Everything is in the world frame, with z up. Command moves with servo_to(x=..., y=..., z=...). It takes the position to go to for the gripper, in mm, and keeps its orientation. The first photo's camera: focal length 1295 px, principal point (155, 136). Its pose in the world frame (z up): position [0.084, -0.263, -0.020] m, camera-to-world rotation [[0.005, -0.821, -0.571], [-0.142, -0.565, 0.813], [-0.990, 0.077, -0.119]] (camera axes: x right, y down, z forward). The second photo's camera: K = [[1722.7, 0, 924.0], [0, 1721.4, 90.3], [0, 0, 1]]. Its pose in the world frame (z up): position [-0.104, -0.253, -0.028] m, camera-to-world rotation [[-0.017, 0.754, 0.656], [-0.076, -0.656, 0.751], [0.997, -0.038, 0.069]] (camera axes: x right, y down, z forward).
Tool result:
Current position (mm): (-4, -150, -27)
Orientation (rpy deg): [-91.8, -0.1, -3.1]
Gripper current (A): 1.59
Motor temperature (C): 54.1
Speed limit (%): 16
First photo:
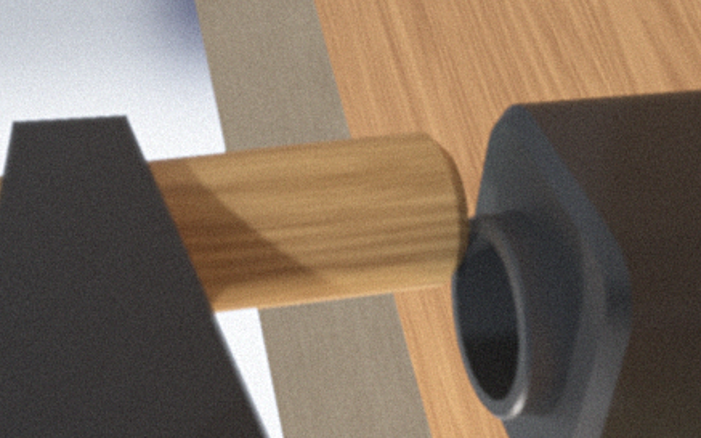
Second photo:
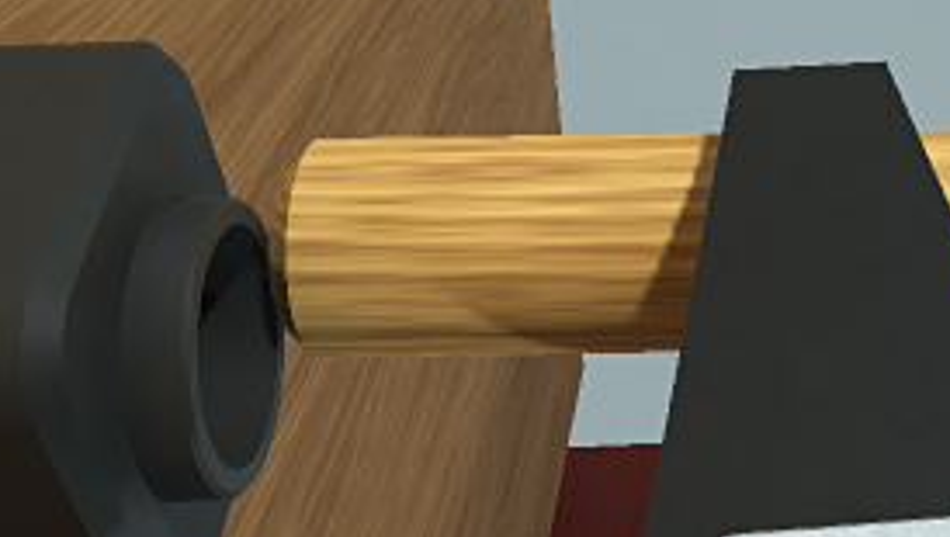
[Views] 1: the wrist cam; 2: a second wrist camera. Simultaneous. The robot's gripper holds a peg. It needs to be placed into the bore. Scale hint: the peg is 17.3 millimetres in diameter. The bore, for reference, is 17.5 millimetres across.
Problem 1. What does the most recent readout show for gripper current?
1.59 A
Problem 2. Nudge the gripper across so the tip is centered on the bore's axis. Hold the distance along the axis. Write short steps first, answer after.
Now at (-4, -150, -27)
Move by (-4, -14, 0)
x: -4 - 4 = -8
y: -150 - 14 = -164
z: -27 + 0 = -27
Answer: servo_to(x=-8, y=-164, z=-27)
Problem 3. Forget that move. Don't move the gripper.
servo_to(x=-4, y=-150, z=-27)
